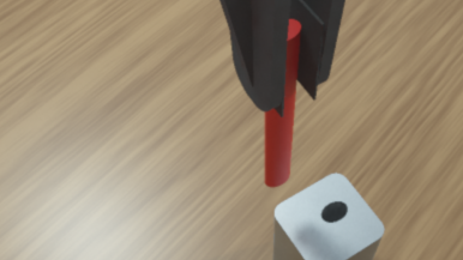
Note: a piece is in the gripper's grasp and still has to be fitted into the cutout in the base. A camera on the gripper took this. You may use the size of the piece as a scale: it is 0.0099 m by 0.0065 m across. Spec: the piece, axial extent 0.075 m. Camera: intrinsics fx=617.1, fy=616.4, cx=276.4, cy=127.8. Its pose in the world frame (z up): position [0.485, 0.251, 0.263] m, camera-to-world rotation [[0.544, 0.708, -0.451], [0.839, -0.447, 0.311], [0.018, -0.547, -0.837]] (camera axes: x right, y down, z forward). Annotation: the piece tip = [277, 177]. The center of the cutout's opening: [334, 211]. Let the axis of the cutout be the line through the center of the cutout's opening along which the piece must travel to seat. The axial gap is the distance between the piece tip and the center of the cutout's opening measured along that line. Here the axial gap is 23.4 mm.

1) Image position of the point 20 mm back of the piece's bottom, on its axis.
[278, 147]
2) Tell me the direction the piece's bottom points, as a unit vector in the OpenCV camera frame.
[-0.02, 0.55, 0.84]
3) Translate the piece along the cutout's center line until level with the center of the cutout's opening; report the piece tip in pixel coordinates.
[276, 207]
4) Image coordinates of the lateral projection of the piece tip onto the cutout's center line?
[341, 182]
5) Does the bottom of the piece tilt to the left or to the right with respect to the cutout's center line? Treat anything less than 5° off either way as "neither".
neither
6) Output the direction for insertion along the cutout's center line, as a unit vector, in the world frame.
[0.00, 0.00, -1.00]
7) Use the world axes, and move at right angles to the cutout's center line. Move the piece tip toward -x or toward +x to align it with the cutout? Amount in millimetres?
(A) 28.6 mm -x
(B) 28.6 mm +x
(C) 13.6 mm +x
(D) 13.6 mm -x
C
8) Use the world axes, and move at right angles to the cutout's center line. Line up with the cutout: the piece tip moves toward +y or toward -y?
+y
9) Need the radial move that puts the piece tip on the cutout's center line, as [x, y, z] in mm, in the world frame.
[13.6, 17.6, 0.0]
